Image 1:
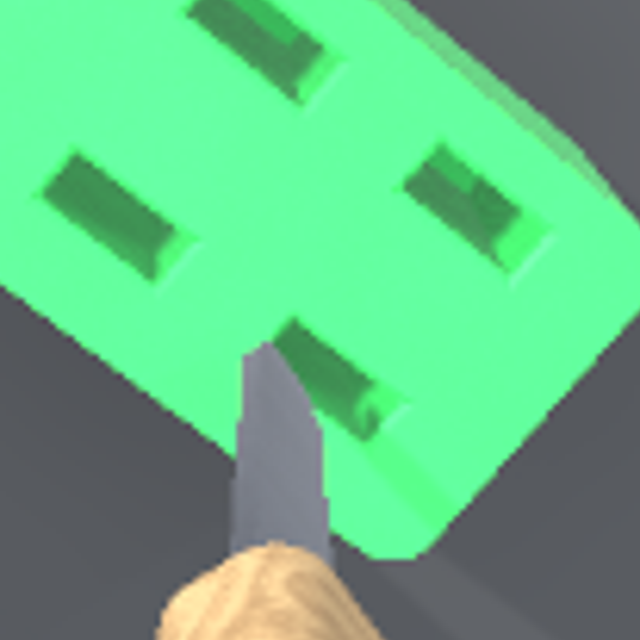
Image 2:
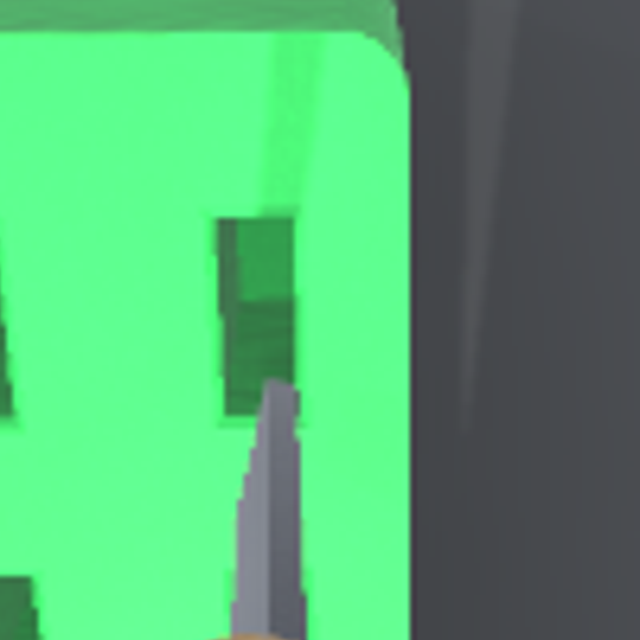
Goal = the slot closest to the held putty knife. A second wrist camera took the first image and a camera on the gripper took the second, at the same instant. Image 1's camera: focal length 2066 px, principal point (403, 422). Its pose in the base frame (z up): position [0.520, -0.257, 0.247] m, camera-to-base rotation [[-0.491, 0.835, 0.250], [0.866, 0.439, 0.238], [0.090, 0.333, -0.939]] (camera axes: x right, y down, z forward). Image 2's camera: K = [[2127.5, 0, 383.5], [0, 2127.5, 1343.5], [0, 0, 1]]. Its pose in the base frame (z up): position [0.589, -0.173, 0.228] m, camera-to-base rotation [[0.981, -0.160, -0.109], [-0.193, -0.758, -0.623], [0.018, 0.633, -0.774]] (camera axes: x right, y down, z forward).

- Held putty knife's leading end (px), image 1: (282, 367)
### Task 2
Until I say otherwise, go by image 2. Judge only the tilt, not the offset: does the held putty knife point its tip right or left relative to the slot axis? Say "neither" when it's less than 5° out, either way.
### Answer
neither
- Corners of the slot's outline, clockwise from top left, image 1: (293, 319), (403, 404), (364, 448), (255, 365)
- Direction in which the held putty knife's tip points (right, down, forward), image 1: [-0.06, -0.34, 0.94]
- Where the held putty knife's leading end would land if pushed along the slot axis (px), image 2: (266, 402)
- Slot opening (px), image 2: (257, 321)
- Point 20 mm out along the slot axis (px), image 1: (341, 453)
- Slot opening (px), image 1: (329, 385)
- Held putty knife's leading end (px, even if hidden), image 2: (265, 419)
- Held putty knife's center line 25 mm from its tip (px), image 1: (283, 456)
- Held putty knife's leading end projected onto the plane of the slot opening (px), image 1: (280, 352)
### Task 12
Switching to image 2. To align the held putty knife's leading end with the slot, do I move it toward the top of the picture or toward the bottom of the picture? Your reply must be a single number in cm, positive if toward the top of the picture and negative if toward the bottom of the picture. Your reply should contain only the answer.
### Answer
0.61
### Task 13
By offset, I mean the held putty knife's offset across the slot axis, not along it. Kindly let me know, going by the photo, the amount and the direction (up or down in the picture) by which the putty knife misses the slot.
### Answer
Down, 6.1 mm
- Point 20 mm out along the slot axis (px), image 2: (249, 394)
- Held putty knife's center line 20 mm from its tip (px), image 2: (265, 507)
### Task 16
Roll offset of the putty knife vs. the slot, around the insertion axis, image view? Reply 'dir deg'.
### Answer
cw 16.5
